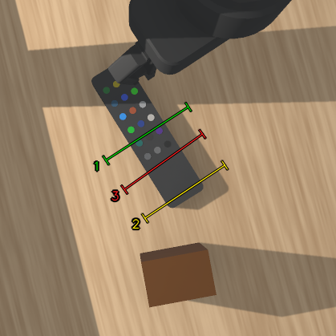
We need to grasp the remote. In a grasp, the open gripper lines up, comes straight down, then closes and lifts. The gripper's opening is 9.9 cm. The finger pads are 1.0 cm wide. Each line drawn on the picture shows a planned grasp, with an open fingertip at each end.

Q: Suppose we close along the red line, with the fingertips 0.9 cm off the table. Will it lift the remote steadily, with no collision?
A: Yes.
